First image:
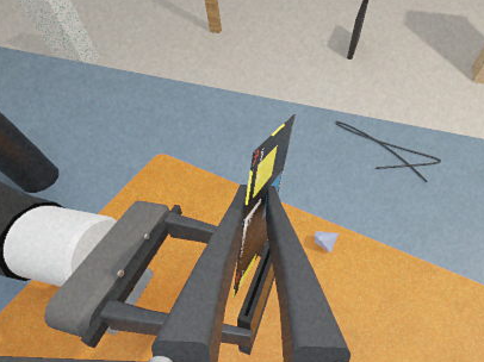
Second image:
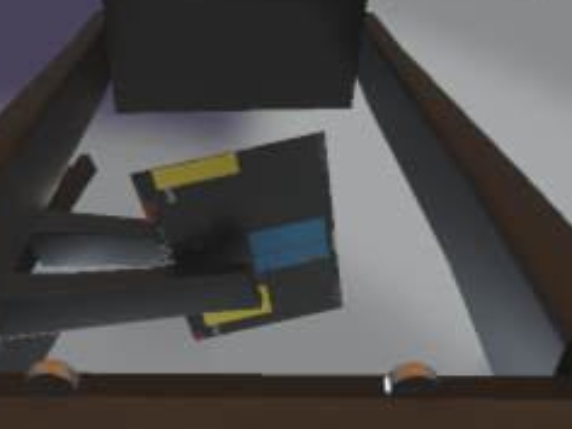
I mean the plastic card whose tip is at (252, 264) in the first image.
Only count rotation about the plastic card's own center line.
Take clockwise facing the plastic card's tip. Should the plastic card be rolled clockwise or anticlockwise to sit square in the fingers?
clockwise
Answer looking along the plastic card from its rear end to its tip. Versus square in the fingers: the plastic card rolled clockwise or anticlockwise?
clockwise
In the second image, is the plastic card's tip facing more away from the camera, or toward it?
toward
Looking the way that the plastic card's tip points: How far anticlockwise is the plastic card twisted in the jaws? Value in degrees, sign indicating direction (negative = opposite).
-21
